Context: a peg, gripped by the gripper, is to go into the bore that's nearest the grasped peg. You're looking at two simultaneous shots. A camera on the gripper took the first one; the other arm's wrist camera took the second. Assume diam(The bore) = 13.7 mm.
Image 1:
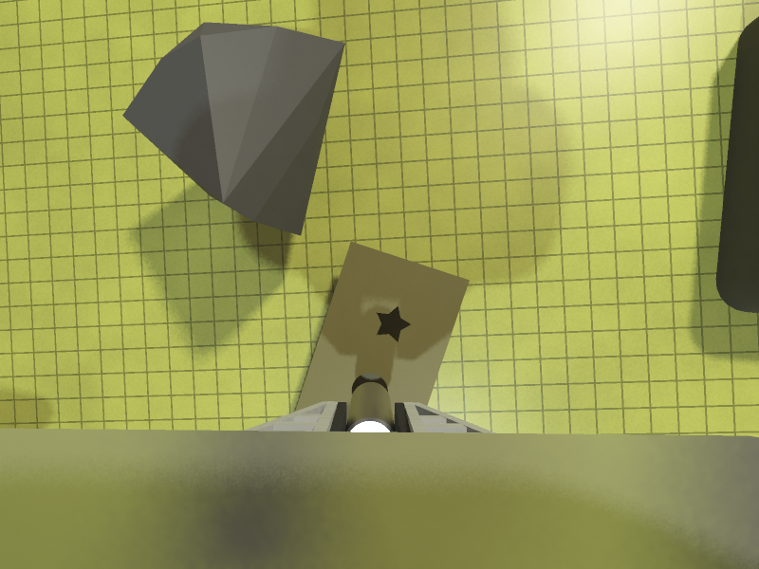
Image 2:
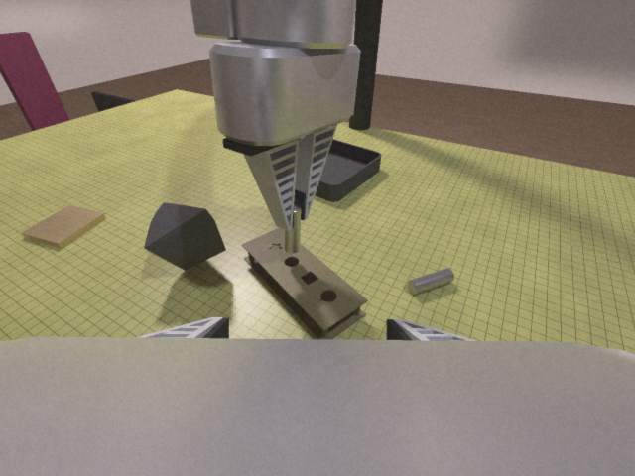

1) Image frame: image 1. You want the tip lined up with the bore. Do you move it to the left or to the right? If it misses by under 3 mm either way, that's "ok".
ok
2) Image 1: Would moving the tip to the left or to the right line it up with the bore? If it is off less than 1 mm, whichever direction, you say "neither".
left
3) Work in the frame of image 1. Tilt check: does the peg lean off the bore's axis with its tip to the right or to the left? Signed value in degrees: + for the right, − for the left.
-6
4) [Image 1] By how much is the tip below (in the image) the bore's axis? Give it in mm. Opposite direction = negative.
0.2
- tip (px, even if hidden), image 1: [370, 401]
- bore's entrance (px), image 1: [369, 391]
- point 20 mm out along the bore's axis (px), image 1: [363, 405]
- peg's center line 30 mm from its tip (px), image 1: [370, 428]
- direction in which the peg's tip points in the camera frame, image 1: [-0.02, 0.00, 1.00]
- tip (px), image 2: [292, 249]
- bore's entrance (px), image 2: [291, 261]
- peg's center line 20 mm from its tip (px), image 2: [292, 230]
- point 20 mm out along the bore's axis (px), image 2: [290, 244]
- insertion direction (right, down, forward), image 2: [0.00, 0.78, 0.62]
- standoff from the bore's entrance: 13.4 mm
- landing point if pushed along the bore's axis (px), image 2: [292, 260]
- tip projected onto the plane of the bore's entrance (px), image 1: [374, 391]
